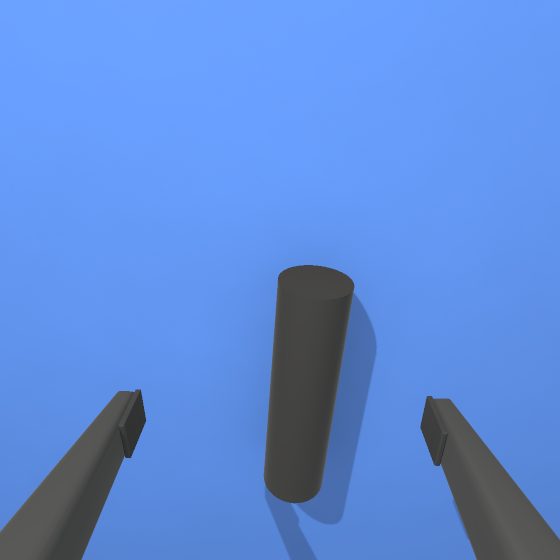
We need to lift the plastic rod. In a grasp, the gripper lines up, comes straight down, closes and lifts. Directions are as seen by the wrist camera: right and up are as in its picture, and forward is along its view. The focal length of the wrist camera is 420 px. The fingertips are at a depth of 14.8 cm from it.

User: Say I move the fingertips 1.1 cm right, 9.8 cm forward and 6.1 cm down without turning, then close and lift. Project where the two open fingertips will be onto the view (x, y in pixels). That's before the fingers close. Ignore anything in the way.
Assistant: [216, 459] and [384, 464]

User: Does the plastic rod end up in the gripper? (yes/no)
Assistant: yes
